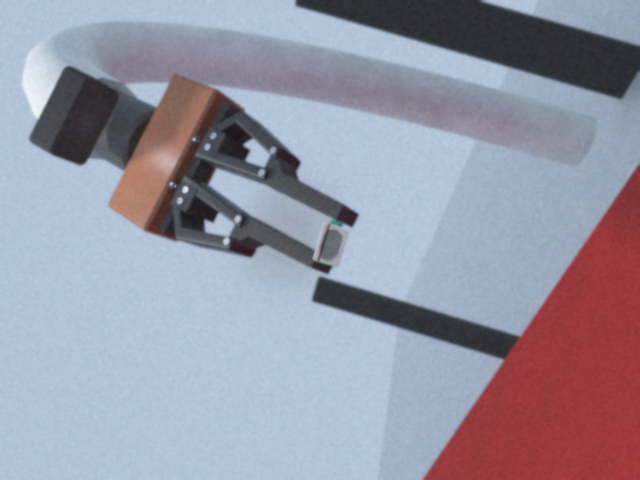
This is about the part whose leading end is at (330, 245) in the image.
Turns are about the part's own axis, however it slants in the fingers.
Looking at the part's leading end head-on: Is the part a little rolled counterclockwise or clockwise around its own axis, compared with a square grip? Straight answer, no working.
Counterclockwise
